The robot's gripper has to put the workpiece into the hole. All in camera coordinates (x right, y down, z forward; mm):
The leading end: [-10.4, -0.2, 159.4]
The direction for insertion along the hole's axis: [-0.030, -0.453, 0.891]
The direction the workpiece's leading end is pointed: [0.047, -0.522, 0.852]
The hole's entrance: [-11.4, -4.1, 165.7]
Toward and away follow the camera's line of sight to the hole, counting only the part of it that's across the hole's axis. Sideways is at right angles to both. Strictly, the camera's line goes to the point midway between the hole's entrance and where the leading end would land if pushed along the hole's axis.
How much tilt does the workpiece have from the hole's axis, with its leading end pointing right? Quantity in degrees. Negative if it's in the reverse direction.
+4
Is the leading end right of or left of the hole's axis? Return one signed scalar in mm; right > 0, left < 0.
+1
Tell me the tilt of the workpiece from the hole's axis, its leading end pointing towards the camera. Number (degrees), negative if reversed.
+5
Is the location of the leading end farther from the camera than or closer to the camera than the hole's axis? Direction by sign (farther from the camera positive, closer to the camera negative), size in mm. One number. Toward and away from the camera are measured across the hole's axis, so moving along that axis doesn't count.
0
